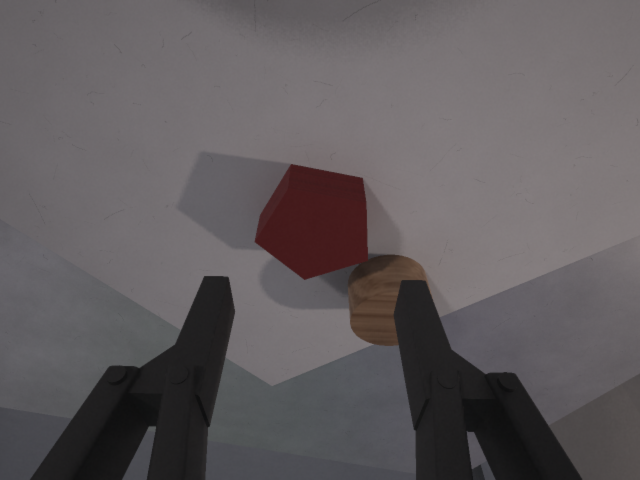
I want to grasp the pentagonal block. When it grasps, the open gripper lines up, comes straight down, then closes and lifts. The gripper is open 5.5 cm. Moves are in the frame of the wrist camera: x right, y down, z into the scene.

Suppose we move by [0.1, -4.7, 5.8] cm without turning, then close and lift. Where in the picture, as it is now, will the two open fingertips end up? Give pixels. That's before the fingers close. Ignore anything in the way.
[261, 180] and [376, 182]

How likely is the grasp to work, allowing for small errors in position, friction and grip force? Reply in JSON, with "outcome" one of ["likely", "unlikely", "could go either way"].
{"outcome": "likely"}

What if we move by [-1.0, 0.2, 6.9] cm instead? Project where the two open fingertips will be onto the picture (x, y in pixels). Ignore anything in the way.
[242, 279] and [350, 281]

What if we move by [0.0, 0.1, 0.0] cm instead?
[232, 297] and [397, 300]

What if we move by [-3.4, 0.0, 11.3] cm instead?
[218, 269] and [306, 271]

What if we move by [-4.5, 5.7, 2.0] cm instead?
[125, 437] and [269, 439]

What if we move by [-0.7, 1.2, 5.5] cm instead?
[244, 305] and [360, 307]

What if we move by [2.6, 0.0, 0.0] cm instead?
[311, 295] and [476, 298]

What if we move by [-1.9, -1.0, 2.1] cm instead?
[196, 261] and [338, 264]

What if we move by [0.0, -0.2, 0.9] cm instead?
[238, 285] and [393, 288]
